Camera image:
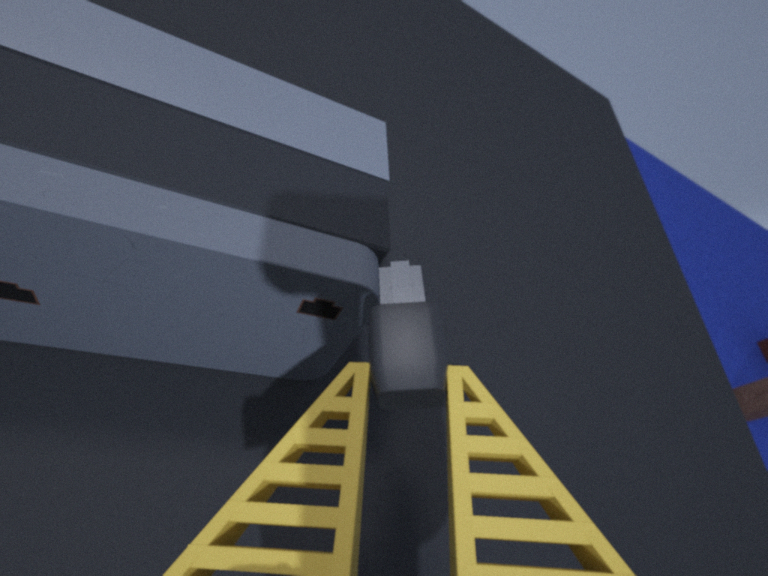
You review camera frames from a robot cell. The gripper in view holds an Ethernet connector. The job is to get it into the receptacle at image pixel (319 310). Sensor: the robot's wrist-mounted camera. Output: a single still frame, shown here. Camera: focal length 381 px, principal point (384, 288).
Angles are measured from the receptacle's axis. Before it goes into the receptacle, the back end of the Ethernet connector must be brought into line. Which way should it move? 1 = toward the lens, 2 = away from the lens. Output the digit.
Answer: 2

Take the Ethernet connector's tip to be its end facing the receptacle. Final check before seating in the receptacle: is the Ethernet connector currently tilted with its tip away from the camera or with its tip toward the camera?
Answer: It is tilted with its tip 2° away from the camera.

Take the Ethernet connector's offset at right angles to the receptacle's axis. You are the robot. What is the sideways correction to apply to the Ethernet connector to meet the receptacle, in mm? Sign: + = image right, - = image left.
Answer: -24.3 mm

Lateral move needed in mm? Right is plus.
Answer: -24.3 mm

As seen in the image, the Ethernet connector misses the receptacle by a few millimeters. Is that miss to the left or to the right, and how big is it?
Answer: To the right, 24.3 mm

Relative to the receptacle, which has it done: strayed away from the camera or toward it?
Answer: toward

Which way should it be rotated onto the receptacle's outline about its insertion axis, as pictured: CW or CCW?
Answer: CW

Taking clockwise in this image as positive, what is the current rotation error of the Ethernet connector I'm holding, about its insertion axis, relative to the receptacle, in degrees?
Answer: -27°

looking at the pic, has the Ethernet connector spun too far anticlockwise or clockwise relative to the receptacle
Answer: anticlockwise
